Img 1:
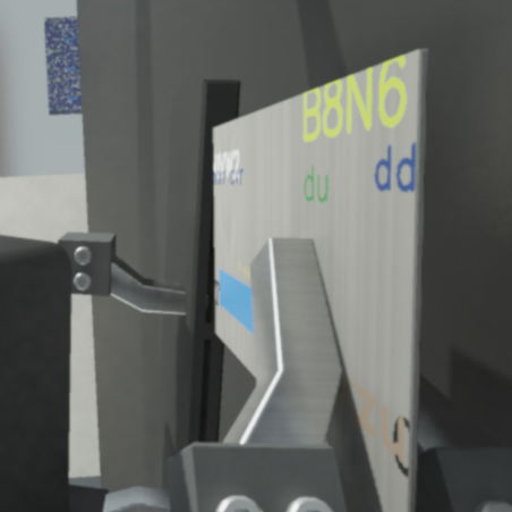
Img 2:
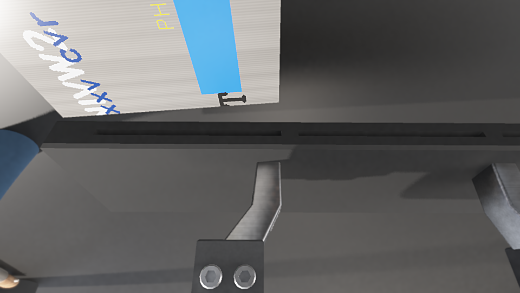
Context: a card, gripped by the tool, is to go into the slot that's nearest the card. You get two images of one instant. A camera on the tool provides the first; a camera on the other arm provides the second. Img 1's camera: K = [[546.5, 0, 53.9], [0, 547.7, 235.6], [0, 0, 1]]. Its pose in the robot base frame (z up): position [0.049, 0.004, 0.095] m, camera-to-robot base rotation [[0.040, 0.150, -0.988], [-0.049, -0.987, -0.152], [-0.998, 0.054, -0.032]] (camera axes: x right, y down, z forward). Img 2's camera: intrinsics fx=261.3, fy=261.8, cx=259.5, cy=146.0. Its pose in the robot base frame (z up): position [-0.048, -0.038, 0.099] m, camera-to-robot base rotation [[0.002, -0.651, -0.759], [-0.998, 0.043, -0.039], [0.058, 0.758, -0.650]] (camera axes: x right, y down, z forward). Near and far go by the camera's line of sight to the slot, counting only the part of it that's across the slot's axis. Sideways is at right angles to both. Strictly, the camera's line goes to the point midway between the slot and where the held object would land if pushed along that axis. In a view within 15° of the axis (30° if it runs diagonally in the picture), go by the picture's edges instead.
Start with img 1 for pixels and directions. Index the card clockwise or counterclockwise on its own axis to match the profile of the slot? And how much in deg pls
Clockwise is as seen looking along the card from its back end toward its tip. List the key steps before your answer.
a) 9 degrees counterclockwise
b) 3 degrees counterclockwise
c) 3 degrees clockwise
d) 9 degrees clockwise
Across its tip, its midline runs from (215, 133) to (217, 327)
Matched to the slot, that would run from (220, 133) to (212, 327)
So it's rolled about 3° counterclockwise
So: c
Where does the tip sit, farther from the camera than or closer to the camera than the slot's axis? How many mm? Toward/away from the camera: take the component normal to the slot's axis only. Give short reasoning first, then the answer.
Img 1: tip at (216, 232), slot at (214, 229)
Img 2: tip at (171, 109), slot at (188, 132)
Let g be the gap along the axis, d the offset away from img 1's camera, and s the offset downward in img 1
s ≈ 0.3 mm
In img 1 it looks 0.8 mm out along the axis: 0.29 g + 0.96 d = 0.8
In img 2 it looks 6.8 mm out along the axis: 0.67 g + 0.47 d - 0.57 s = 6.8
Solving: g = 12.5 mm, d = -2.9 mm
So: 2.9 mm closer
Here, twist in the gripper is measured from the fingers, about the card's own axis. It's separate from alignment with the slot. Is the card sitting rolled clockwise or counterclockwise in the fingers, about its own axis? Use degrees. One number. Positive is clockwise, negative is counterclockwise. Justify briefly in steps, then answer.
Across its tip, its midline runs from (215, 133) to (217, 327)
Square in the fingers, that would run from (220, 133) to (212, 327)
So it's rolled about 3° counterclockwise
So: -3
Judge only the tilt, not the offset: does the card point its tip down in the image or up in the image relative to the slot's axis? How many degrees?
2 degrees down
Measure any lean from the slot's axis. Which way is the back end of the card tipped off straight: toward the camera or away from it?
The back end is tipped toward the camera.
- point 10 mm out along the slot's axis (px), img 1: (223, 235)
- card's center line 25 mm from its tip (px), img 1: (245, 243)
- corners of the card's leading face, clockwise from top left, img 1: (213, 133), (217, 133), (219, 327), (215, 327)
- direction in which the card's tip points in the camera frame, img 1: [0.04, -0.10, 0.99]
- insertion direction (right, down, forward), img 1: [0.03, -0.15, 0.99]
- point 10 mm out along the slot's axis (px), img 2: (179, 108)
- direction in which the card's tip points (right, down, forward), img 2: [0.05, 0.58, 0.81]
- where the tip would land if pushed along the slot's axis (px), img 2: (182, 139)
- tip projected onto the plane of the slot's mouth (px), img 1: (204, 225)
